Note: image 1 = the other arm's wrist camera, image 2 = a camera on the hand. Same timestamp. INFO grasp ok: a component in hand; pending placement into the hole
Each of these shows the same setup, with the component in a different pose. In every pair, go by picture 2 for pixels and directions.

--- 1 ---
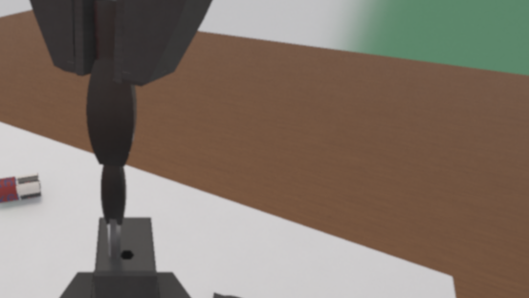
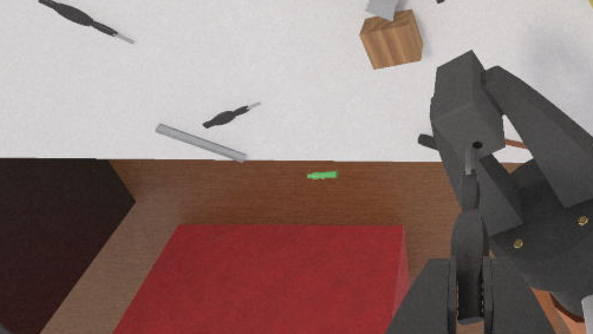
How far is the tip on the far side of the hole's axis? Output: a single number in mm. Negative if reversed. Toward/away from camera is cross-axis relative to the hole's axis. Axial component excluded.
2
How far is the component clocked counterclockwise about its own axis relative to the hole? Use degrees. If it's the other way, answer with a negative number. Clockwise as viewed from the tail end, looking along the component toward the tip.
-9
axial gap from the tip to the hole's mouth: 0 mm

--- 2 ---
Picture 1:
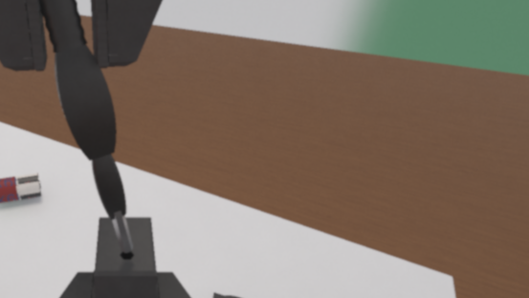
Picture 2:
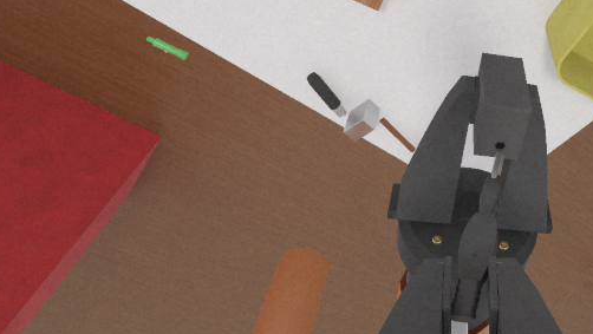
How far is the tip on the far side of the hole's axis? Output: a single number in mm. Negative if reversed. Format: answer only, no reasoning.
1
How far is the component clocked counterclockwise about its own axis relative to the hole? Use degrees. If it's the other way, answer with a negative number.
16
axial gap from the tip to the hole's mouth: 4 mm

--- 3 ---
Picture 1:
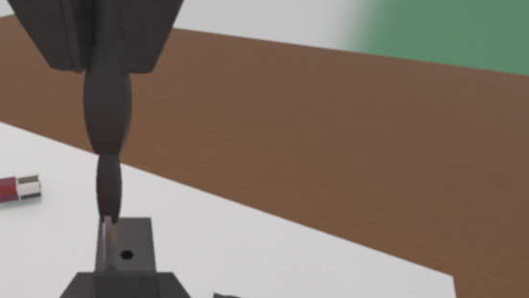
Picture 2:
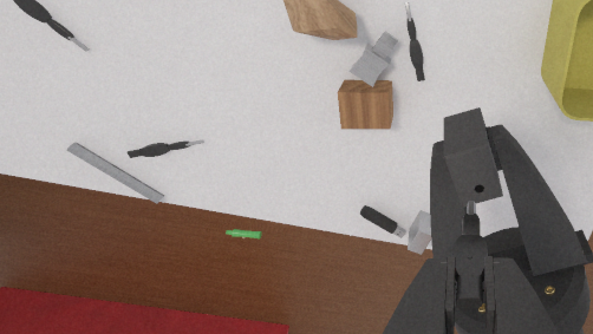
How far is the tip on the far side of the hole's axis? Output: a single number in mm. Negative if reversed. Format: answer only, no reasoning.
5
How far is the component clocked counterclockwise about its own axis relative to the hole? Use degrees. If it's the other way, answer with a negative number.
-16
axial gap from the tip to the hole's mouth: 2 mm
